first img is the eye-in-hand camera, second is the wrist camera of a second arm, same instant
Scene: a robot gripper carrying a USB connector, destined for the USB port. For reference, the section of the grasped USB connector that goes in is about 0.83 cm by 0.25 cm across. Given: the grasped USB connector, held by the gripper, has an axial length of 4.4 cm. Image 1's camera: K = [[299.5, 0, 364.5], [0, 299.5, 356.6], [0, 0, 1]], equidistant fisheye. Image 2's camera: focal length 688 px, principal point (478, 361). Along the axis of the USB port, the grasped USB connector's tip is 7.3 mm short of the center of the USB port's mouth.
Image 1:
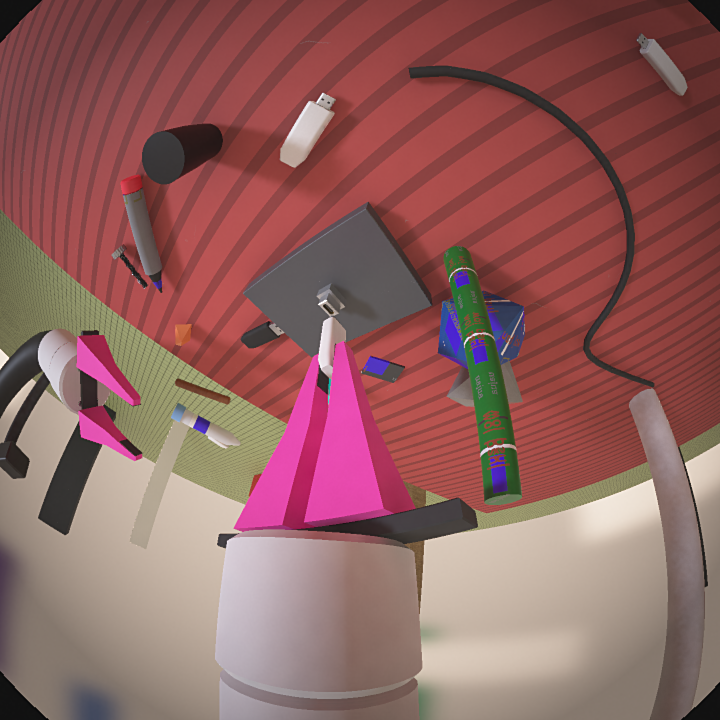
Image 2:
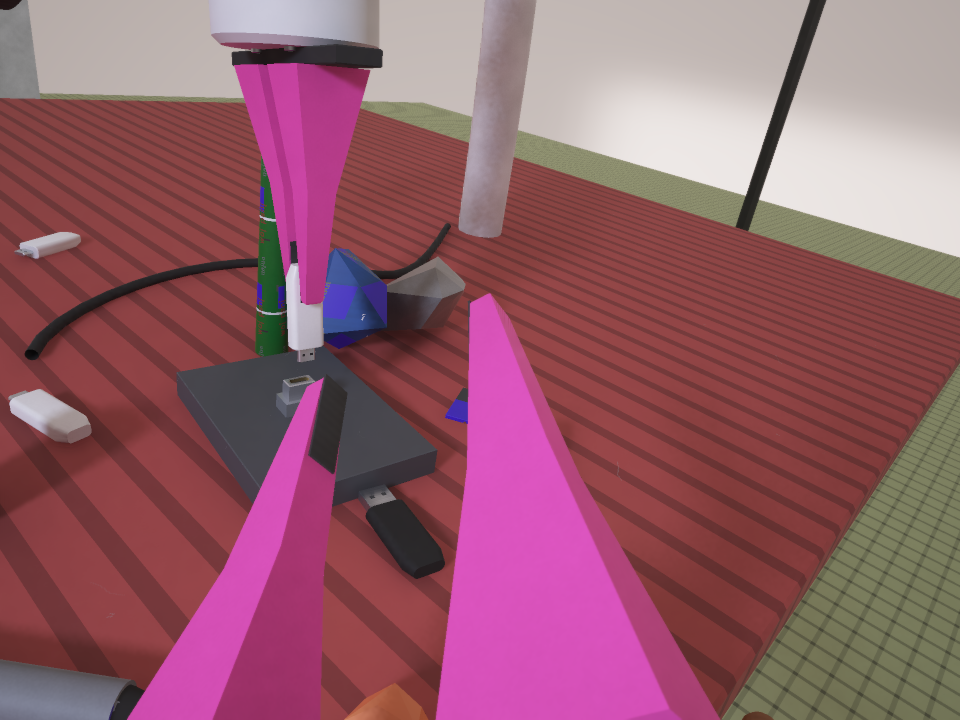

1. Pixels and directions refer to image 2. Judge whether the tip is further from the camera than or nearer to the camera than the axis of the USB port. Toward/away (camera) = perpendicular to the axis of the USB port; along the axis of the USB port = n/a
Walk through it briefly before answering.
Image 2: tip at (306, 360), USB port at (299, 380)
Image 1: tip at (335, 319), USB port at (328, 309)
Let g be the gap along the axis, d the offset away from image 2's camera, and s the offset to the right in image 2
s ≈ 2.8 mm
In image 2 it looks 8.9 mm out along the axis: 0.87 g + 0.5 d = 8.9
In image 1 it looks 5.9 mm across the axis (right is positive): 0.9 d + 0.44 s = 5.9
Solving: g = 7.2 mm, d = 5.2 mm
=> Further

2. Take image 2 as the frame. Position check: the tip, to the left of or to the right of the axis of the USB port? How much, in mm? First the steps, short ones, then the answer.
Tip at (306, 360), USB port at (299, 380)
Gap along the axis ≈ 7.3 mm
Pushed straight in, it lands at (305, 374)
Its miss has a component of 6.5 px to the right
Scale that way ≈ 2.28 px/mm
Offset = 6.5 / 2.28 = 2.9 mm
=> Right, 2.9 mm

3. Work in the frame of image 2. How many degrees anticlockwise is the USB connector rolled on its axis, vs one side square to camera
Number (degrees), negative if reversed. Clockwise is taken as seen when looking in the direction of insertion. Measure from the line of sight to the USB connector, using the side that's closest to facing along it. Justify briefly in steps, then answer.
Across its tip, its midline runs from (297, 362) to (315, 359)
Square to the camera, that would run from (297, 360) to (315, 360)
So it's rolled about 23° anticlockwise
=> 23

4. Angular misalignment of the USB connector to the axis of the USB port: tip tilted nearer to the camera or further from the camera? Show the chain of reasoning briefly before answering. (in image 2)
If it were straight, the USB connector would be seen about 62° from end-on
It's seen about 70° from end-on
Its tail end leans 70 - 62 = 8° further from the camera, so its tip points nearer to the camera
=> Nearer

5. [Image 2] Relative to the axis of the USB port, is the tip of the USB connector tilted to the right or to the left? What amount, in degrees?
Right, 4°
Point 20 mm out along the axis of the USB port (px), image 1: (321, 331)
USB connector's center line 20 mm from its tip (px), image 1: (333, 341)
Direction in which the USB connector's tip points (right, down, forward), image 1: [-0.02, -0.68, 0.73]
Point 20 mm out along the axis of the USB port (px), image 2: (300, 340)
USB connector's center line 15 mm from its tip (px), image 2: (305, 329)
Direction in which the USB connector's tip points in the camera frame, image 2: [-0.06, 0.94, 0.34]
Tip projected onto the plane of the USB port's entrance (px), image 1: (337, 312)
